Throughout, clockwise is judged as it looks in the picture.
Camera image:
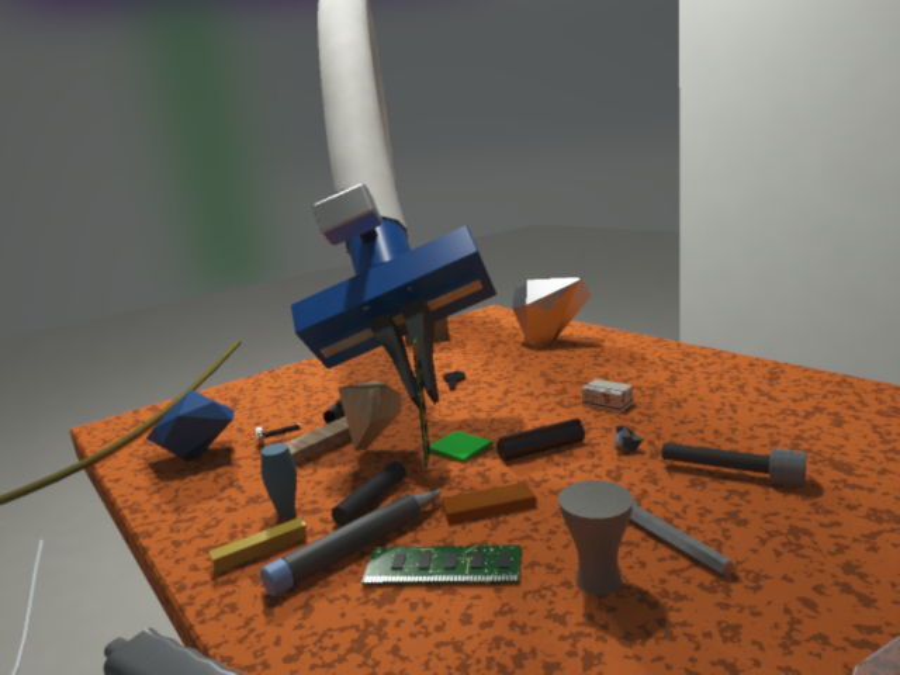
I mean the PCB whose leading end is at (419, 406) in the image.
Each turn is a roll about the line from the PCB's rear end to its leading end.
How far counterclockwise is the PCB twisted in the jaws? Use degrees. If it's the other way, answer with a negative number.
-18.7
